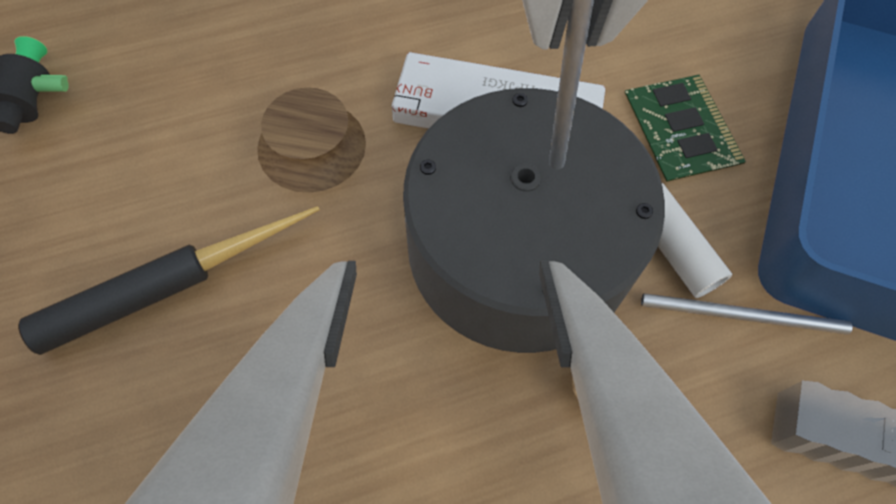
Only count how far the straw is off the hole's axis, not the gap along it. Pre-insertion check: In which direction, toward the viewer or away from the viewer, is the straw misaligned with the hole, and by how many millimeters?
Toward the viewer, 2 mm

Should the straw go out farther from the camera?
Yes

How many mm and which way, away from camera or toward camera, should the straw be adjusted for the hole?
2 mm away from the camera.

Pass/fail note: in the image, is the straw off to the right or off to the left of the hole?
Off to the right

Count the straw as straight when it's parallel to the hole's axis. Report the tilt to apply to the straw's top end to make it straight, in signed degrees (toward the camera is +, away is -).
-5°

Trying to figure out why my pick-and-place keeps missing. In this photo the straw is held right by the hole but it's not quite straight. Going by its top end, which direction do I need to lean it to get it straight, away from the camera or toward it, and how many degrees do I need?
Away from the camera, 5°

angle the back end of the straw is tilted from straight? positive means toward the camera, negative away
+5°

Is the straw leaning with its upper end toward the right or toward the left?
Its upper end is leaning toward the left.
